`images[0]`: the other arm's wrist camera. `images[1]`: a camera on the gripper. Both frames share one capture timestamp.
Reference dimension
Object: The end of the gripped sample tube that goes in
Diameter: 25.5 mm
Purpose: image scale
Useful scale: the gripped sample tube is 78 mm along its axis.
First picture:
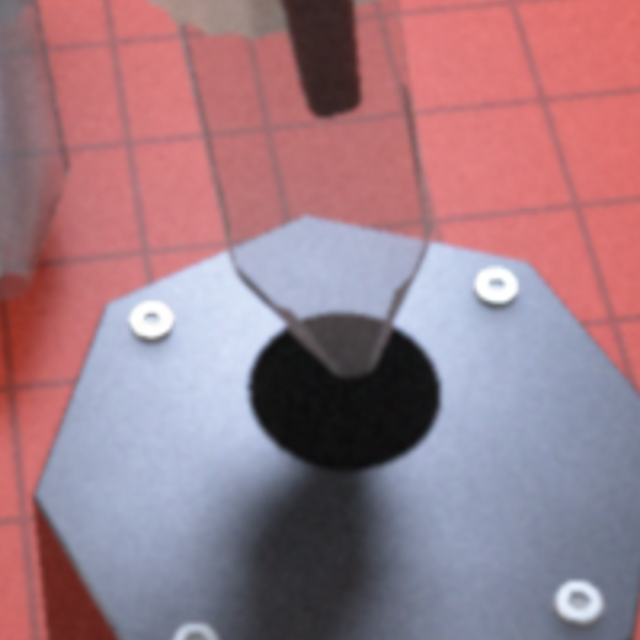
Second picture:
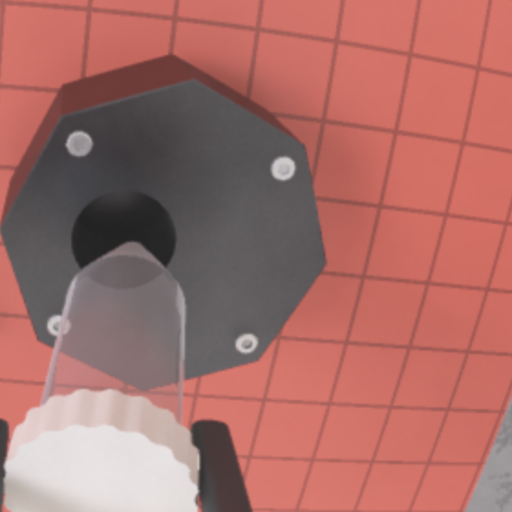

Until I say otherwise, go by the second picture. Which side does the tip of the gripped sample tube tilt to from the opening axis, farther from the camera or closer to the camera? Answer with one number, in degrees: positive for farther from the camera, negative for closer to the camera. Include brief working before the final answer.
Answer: Tip at (132, 253)
50 mm back along its center line: (114, 388)
If it were straight, that would be at (151, 358)
The difference has a component of 25.3 px farther from the camera
At about 4.69 px/mm, that's 25.3 / 4.69 = 5.4 mm
Its back end leans asin(5.4 / 50) = 6° that way, so its tip points closer to the camera
Answer: -6
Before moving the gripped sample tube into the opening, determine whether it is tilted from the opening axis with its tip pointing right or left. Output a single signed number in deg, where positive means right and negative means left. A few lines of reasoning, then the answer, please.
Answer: Tip at (132, 253)
50 mm back along its center line: (114, 388)
If it were straight, that would be at (151, 358)
The difference has a component of 42.0 px left
At about 5.46 px/mm, that's 42.0 / 5.46 = 7.7 mm
Its back end leans asin(7.7 / 50) = 9° that way, so its tip points right
Answer: 9
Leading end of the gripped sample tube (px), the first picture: (352, 358)
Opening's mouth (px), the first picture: (344, 389)
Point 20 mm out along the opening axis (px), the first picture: (350, 298)
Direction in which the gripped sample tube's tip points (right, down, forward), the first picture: [0.17, 0.73, 0.66]
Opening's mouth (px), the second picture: (123, 240)
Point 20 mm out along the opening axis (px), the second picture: (129, 273)
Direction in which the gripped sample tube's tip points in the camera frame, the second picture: [0.15, -0.53, 0.83]
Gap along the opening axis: 9.0 mm
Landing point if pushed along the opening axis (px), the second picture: (130, 239)
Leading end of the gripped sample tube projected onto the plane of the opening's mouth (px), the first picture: (349, 398)
